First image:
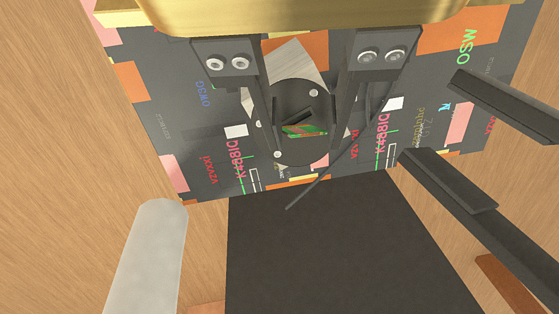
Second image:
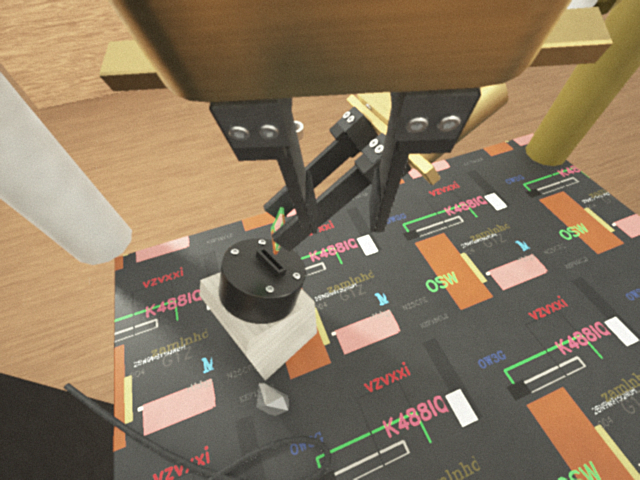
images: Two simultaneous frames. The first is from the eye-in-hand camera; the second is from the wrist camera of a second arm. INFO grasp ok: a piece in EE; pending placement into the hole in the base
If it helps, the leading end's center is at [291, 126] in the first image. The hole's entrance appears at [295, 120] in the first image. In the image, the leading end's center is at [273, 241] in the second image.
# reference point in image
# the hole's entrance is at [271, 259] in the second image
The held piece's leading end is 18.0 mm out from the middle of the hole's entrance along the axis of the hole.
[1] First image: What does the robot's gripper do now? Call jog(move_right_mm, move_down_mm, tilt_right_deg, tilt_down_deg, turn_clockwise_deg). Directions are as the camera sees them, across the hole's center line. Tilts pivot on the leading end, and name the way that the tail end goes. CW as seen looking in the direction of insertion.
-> jog(2.3, -1.5, -22, 1, -27)
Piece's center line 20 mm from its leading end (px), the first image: [302, 131]
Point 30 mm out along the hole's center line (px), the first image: [294, 127]
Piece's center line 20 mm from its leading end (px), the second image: [279, 229]
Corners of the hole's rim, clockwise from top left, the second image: [260, 250], [264, 249], [283, 268], [279, 270]
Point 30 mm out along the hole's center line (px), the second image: [278, 231]
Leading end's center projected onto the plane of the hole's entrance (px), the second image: [269, 257]
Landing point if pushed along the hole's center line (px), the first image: [292, 122]
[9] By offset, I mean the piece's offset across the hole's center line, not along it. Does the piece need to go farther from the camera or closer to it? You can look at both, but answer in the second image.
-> Closer to the camera, by 1.7 mm.
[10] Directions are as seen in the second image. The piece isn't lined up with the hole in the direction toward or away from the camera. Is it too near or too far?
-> Too far
